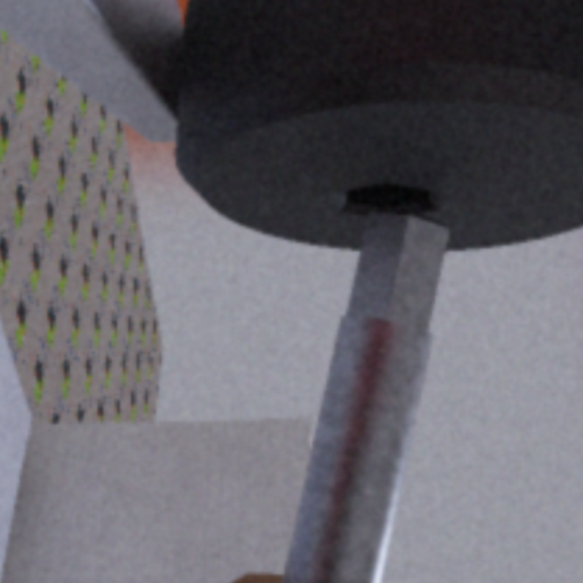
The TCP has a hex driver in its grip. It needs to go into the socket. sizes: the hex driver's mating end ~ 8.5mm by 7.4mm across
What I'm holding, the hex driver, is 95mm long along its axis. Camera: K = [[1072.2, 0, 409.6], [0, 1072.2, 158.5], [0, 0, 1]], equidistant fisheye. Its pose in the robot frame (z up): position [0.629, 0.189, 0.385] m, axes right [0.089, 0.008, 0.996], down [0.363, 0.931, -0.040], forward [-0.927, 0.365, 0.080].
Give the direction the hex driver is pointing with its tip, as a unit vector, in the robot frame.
[-0.58, -0.77, 0.26]
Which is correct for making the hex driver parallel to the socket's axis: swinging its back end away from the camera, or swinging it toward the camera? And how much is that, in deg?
Toward, 5 deg
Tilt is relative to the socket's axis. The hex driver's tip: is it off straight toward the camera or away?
Toward, by 5°.
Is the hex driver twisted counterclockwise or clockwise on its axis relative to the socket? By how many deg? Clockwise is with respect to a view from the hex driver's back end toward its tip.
Clockwise, 2 deg
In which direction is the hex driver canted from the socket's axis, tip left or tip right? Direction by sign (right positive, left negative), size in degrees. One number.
+13
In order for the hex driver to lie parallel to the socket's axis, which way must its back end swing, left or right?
Right
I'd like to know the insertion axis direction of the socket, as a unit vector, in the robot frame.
[-0.67, -0.74, 0.05]
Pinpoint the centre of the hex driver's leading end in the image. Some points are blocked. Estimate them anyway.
(410, 220)
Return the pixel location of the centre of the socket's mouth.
(387, 202)
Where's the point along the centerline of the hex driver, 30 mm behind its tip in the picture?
(339, 544)
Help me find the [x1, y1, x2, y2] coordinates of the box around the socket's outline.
[343, 187, 430, 216]
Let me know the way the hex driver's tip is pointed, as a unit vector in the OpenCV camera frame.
[0.21, -0.94, 0.27]
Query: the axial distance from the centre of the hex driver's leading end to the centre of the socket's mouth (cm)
0.18 cm
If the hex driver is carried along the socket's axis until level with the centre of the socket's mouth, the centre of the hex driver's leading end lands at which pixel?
(409, 201)
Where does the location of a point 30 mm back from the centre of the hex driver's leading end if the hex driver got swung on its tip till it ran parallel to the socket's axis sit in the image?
(416, 552)
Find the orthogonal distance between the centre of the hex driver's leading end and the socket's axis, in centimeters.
0.21 cm
